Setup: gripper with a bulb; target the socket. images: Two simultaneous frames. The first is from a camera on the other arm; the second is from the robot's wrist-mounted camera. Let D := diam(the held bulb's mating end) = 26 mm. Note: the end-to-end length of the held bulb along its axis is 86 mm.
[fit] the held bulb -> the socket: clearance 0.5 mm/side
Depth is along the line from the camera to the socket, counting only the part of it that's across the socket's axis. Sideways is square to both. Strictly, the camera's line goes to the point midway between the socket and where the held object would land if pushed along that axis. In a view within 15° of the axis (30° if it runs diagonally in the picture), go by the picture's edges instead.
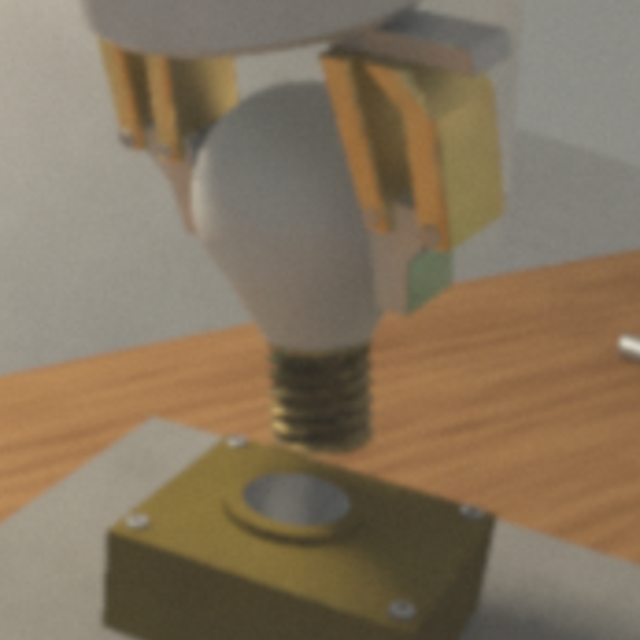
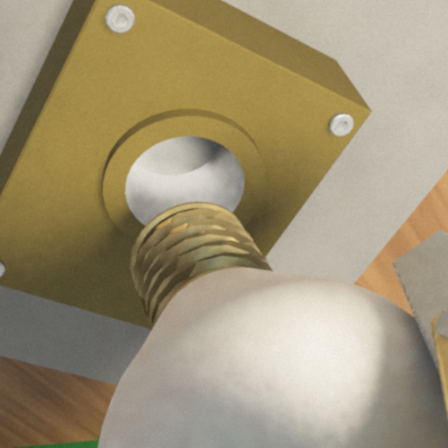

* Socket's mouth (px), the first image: (295, 498)
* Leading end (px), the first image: (322, 440)
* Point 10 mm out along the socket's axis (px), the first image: (299, 462)
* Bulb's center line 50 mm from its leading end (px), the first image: (313, 235)
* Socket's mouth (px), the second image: (185, 188)
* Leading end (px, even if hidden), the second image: (189, 252)
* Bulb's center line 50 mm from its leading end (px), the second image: (272, 427)
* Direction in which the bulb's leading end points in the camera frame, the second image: [-0.30, -0.45, 0.84]
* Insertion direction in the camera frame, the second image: [-0.16, -0.56, 0.81]
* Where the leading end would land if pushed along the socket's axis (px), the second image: (180, 205)
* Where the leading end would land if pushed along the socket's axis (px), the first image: (315, 501)

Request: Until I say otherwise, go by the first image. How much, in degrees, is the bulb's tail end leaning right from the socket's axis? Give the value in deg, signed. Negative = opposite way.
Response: -8

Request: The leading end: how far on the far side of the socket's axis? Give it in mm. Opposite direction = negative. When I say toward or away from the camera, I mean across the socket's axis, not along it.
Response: -0.5

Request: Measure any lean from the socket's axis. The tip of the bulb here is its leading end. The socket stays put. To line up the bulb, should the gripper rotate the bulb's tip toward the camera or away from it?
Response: Rotate the tip 7° away from the camera.

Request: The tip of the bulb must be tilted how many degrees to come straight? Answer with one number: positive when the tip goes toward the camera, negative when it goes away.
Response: -7°
